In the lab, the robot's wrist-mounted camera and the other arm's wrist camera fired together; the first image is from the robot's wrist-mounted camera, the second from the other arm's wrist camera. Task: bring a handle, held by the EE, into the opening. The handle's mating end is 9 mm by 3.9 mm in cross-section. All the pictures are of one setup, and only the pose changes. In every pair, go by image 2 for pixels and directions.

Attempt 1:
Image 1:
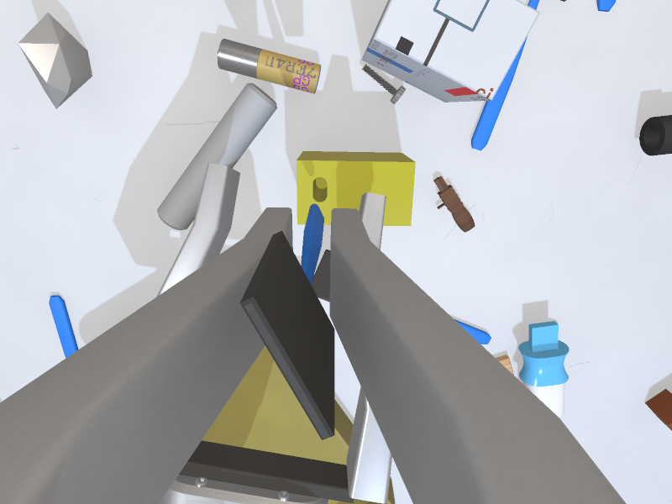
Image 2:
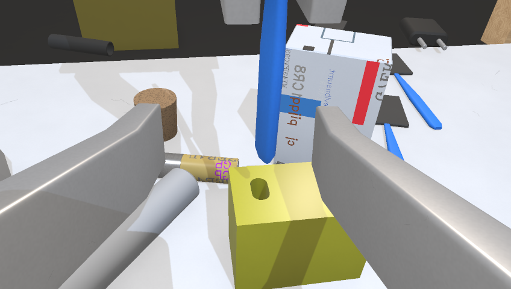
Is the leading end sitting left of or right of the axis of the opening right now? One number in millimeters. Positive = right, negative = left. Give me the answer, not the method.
0.9
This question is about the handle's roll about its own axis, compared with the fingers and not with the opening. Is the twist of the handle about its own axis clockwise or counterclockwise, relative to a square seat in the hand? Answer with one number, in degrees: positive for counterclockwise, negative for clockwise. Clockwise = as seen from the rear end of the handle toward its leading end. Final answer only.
26
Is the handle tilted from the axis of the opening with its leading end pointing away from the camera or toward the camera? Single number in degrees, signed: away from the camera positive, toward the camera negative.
0
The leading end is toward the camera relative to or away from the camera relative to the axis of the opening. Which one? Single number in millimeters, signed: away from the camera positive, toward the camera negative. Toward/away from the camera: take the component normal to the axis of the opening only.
-5.7
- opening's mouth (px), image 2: [259, 188]
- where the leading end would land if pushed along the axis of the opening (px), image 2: [261, 199]

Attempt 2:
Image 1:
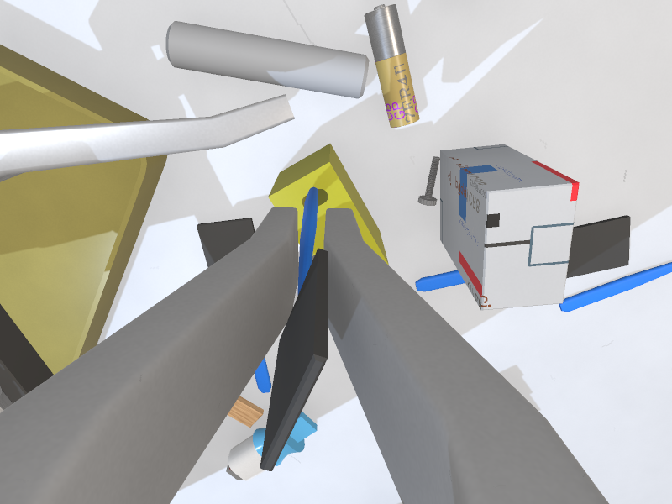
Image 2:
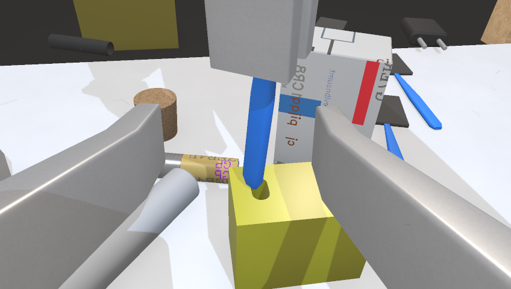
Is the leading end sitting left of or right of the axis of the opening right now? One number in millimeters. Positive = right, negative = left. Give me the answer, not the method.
-3.2
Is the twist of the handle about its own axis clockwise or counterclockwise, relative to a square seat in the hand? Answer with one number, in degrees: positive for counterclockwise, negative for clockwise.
-21
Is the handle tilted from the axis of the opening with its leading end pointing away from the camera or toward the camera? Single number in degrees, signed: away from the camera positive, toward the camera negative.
0
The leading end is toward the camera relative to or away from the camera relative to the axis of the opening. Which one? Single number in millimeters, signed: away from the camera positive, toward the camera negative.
-0.2
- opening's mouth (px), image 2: [259, 188]
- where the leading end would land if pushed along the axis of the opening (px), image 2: [251, 188]
